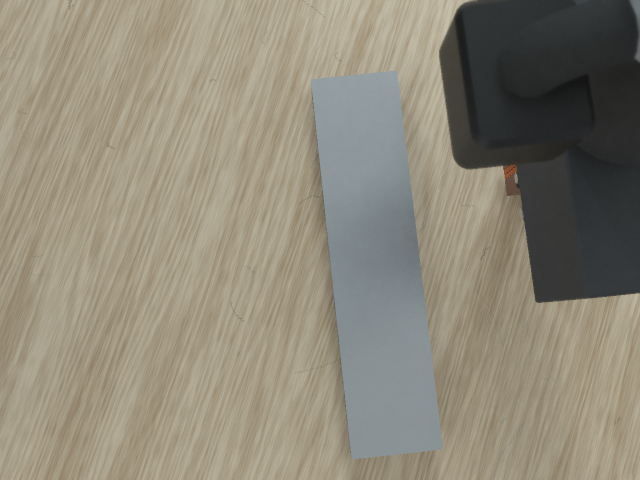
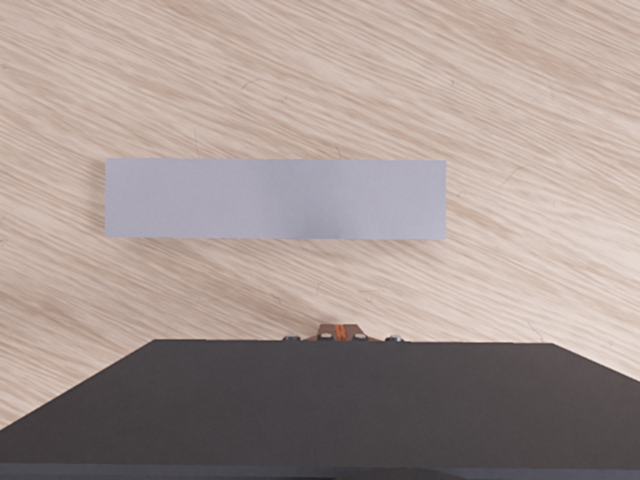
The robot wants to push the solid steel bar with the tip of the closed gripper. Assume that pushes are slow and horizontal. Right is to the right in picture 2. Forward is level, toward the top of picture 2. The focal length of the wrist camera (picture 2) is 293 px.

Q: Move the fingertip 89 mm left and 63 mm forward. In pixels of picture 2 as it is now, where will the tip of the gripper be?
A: (169, 215)

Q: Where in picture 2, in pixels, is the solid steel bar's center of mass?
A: (277, 200)

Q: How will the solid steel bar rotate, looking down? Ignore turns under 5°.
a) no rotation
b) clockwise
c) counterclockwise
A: b
